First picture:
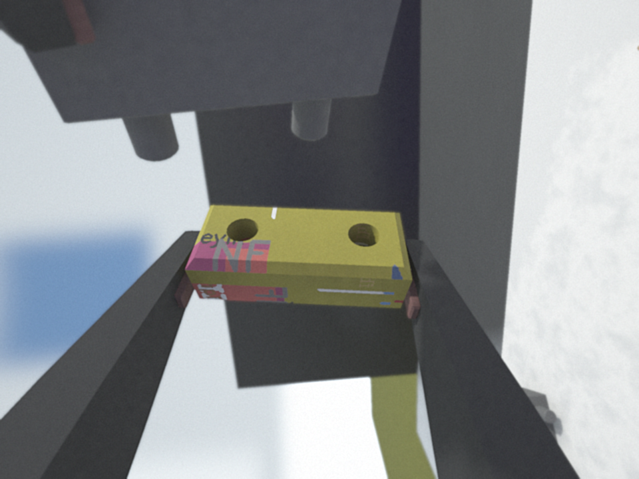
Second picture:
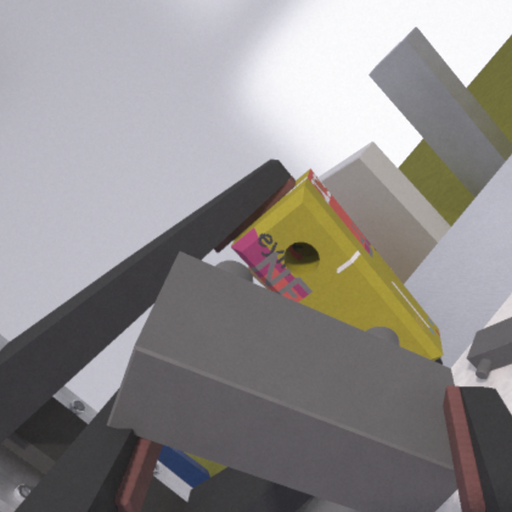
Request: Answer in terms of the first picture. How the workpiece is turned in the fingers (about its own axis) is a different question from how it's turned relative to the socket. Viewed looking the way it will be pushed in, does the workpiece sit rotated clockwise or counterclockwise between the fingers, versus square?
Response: clockwise
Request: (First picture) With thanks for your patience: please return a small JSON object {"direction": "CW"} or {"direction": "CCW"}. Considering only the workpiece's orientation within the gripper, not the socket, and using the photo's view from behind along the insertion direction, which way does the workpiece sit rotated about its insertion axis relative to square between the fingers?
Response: {"direction": "CW"}
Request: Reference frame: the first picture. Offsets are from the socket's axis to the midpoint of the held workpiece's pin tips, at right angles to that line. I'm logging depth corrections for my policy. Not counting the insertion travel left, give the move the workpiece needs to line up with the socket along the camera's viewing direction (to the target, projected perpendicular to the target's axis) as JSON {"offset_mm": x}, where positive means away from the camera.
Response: {"offset_mm": -5.7}
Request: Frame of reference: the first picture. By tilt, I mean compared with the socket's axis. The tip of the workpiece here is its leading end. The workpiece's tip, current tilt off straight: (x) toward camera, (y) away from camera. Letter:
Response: y
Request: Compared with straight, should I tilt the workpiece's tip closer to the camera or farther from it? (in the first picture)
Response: Closer to the camera.
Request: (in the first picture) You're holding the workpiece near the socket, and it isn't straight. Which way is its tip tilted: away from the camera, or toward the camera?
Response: away
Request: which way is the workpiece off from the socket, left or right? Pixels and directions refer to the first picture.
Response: left
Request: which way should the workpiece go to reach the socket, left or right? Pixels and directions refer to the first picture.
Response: right
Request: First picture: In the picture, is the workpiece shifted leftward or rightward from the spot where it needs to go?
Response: It's shifted leftward.
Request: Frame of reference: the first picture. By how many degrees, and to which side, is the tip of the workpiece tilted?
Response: 5° to the left
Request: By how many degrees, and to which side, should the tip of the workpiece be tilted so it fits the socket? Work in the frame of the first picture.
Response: 5° to the right
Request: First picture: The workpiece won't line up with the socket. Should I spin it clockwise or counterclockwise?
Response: Spin it 24° clockwise.
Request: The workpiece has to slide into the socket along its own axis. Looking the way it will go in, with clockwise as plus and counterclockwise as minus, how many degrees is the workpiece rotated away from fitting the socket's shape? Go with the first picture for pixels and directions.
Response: -24°
